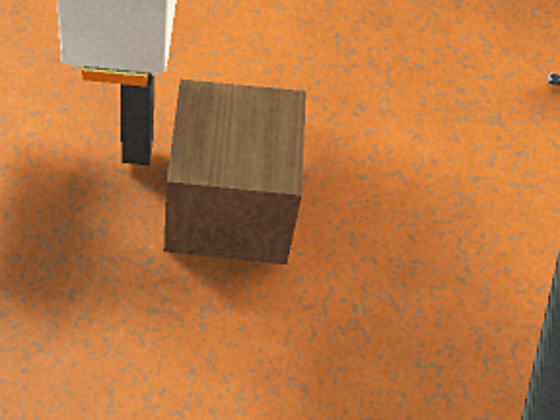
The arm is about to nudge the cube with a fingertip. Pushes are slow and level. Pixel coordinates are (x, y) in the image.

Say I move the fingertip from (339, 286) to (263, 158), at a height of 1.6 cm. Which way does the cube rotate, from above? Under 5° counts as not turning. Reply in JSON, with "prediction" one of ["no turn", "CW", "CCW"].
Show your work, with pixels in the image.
In the image, it goes mostly up.
The center of mass is at (233, 172). Projected to the push's height, it's at (232, 185).
The push's line passes right of the center of mass.
Pushing up, right of the center of mass, turns it counterclockwise.
Answer: {"prediction": "CCW"}
